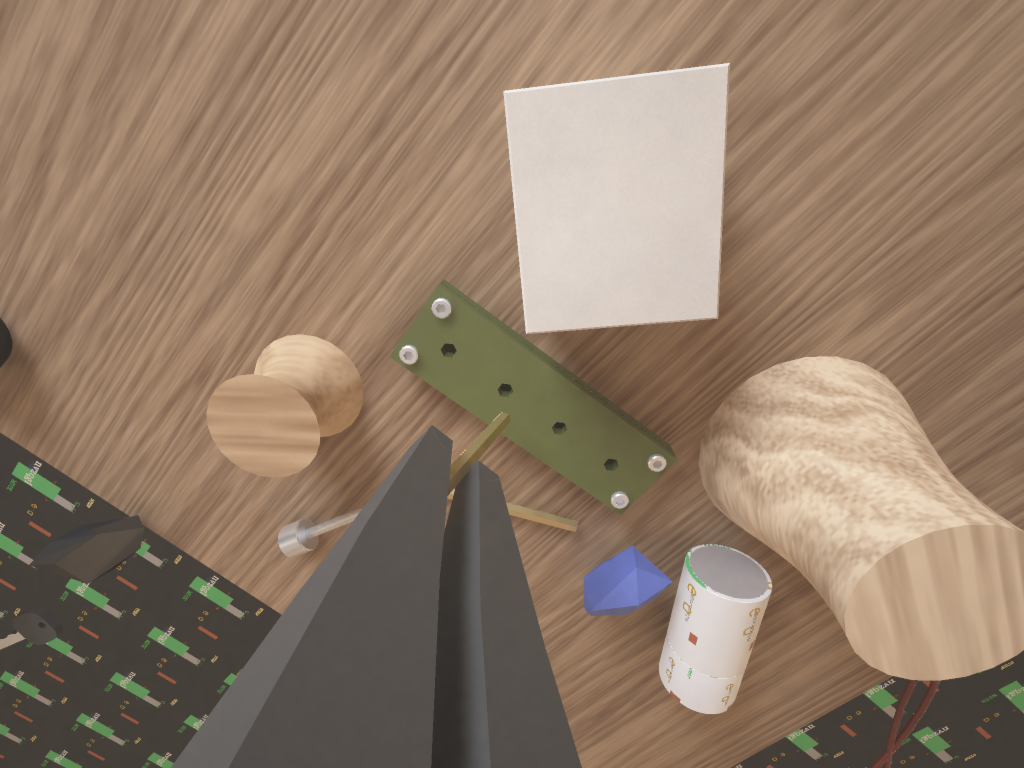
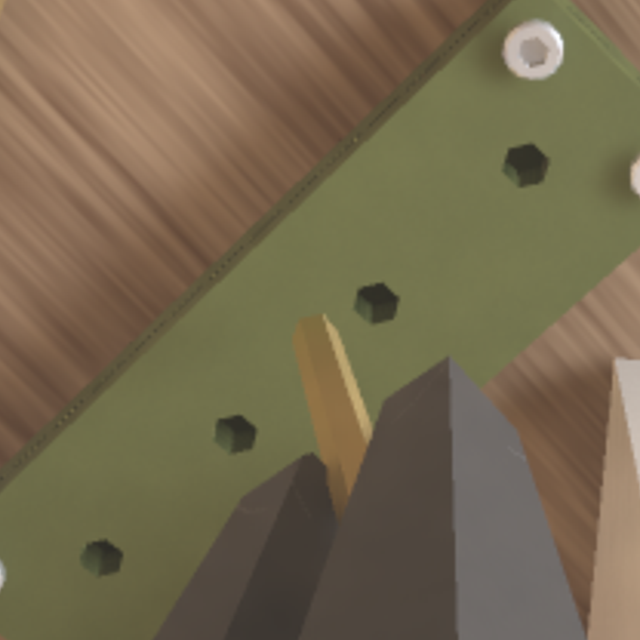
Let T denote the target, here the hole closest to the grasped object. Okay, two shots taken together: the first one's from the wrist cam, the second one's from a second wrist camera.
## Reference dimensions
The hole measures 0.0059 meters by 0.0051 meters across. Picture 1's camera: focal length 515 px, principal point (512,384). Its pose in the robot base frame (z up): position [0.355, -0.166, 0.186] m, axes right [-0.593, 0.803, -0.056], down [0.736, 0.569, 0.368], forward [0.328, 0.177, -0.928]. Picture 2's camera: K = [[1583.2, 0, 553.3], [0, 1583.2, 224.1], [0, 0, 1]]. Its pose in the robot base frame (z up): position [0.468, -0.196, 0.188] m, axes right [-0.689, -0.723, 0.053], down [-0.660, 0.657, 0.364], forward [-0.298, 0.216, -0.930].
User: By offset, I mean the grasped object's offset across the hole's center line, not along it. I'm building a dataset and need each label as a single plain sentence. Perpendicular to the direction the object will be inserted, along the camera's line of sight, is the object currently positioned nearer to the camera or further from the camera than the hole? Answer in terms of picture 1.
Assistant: It is positioned further from the camera.

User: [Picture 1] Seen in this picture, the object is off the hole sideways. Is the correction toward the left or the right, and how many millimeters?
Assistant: Toward the left, 1.3 mm

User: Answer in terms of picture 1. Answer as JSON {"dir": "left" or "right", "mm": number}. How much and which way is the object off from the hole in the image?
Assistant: {"dir": "right", "mm": 1.3}

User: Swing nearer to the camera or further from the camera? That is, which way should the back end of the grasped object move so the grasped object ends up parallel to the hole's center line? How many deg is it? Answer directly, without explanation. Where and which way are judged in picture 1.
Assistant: 7° further

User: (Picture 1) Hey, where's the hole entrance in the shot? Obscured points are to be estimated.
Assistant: (505,390)

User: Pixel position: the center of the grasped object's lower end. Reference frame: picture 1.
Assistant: (504,418)

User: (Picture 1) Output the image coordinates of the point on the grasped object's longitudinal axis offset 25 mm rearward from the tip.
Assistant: (483,441)

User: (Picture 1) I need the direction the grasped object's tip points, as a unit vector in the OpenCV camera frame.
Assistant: [0.24, -0.22, 0.95]

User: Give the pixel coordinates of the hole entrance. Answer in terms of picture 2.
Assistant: (376,303)

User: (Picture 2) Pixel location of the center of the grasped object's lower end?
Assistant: (314,334)

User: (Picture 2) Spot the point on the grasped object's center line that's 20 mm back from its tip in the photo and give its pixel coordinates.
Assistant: (330,386)

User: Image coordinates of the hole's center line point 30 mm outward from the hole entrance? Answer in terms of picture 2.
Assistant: (361,423)

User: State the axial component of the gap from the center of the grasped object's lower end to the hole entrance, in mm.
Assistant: 10.1

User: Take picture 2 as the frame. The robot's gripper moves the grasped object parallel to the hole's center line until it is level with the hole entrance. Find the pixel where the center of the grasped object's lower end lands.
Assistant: (321,298)

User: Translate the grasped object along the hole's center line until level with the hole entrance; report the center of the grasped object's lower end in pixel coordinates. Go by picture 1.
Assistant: (506,406)

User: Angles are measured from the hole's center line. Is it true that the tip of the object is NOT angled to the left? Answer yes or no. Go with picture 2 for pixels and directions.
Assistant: no

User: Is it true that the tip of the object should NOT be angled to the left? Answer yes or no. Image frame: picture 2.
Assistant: yes
